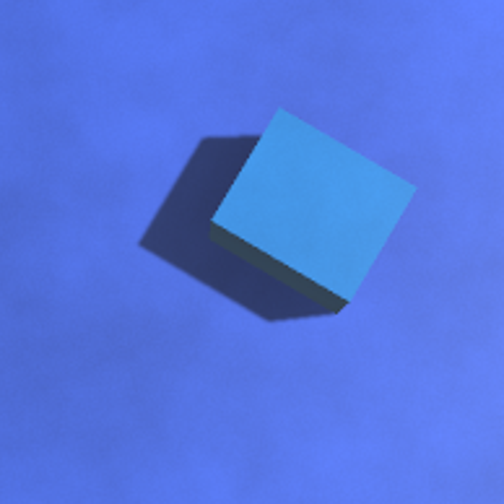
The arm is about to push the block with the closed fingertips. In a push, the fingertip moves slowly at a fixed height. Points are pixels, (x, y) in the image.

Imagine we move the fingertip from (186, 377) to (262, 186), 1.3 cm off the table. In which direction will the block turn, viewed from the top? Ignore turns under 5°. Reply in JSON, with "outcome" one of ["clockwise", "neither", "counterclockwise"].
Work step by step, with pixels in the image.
In the image, it goes mostly up.
The center of mass is at (308, 214).
The push's line passes left of the center of mass.
Pushing up, left of the center of mass, turns it clockwise.
Answer: {"outcome": "clockwise"}
